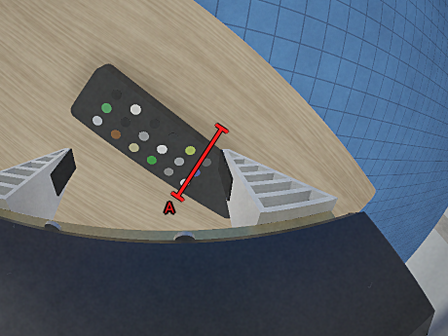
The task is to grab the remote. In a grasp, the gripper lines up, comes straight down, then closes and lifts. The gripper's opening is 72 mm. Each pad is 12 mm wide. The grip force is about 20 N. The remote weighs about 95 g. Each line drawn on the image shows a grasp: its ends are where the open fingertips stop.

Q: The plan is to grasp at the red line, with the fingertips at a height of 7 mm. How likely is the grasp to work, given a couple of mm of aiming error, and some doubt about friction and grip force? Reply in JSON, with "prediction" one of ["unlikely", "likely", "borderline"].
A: {"prediction": "likely"}
